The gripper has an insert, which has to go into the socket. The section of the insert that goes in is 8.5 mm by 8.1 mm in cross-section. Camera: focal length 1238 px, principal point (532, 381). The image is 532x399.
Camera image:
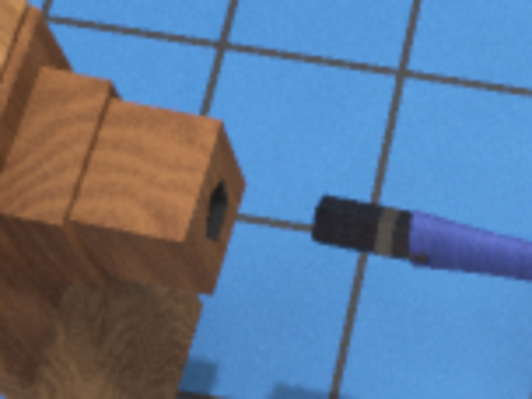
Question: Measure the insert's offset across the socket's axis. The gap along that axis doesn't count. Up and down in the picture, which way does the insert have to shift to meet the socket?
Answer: Down
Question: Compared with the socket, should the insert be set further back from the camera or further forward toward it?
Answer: Further forward
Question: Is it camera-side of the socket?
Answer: No.
